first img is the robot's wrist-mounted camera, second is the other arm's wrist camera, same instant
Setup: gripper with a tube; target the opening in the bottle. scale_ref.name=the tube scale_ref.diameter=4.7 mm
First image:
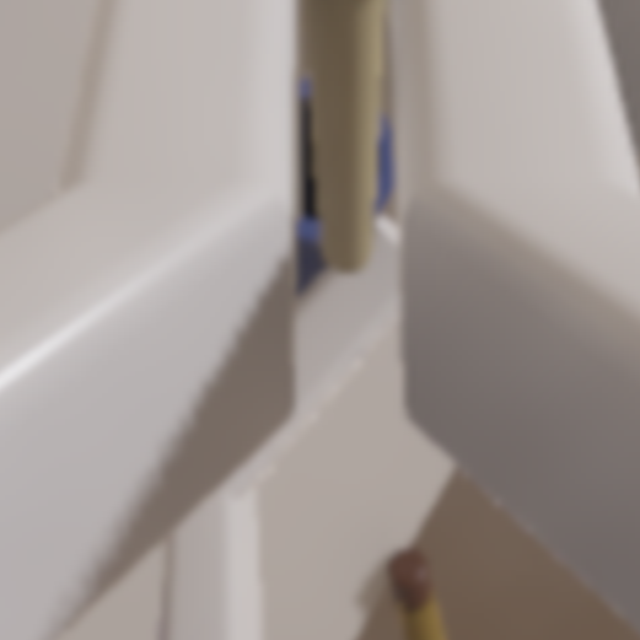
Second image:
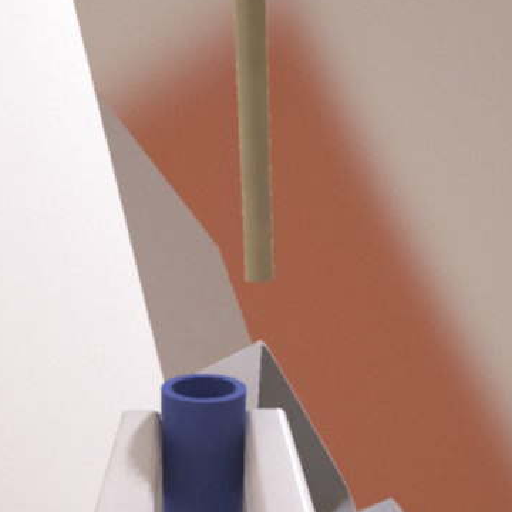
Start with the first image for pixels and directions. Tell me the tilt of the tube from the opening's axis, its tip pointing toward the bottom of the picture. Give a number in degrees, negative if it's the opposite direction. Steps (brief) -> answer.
Tip at [347, 248]
50 mm back along its center line: [345, 137]
If it were straight, that would be at [405, 149]
The difference has a component of 11.8 px toward the top of the picture
At about 13.92 px/mm, that's 11.8 / 13.92 = 0.8 mm
Its rear end leans asin(0.8 / 50) = 1° that way, so its tip points toward the bottom of the picture
Final answer: 1

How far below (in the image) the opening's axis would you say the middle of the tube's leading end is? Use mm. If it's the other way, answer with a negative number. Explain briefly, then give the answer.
Tip at [347, 248], opening at [318, 157]
Gap along the axis ≈ 22.0 mm
Pushed straight in, it lands at [328, 279]
Its miss has a component of 122.0 px toward the bottom of the picture
Scale that way ≈ 10.18 px/mm
Offset = 122.0 / 10.18 = 12.0 mm
Final answer: 12.0
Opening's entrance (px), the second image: [203, 387]
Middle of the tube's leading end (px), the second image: [259, 279]
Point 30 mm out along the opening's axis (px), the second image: [204, 226]
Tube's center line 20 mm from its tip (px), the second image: [255, 154]
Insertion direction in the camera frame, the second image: [0.00, 0.96, 0.29]
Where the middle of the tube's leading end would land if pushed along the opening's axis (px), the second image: [255, 401]

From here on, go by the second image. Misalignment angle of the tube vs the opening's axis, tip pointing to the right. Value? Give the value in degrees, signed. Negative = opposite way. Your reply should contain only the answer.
4

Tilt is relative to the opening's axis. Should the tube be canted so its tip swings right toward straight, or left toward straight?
Left

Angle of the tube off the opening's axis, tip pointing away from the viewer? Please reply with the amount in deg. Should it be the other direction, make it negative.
3
